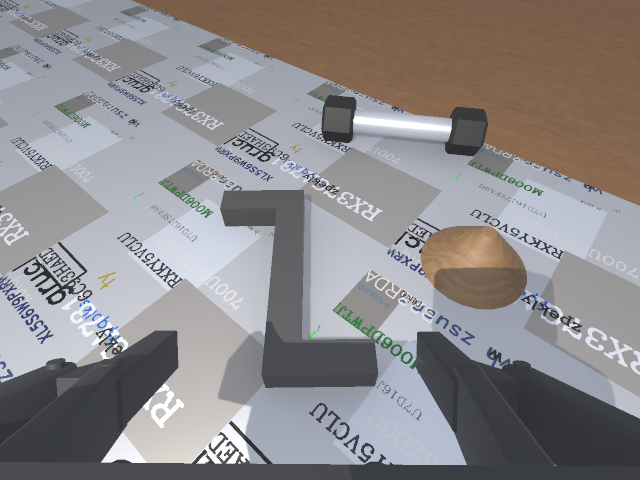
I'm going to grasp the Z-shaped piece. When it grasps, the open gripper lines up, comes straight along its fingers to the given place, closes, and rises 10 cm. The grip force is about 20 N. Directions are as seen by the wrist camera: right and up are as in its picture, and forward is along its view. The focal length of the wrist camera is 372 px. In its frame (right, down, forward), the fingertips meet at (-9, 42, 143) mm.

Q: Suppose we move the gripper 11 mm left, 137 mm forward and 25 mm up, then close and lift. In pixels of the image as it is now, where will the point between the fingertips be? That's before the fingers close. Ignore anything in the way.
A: (292, 263)

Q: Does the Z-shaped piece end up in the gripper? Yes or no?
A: Yes
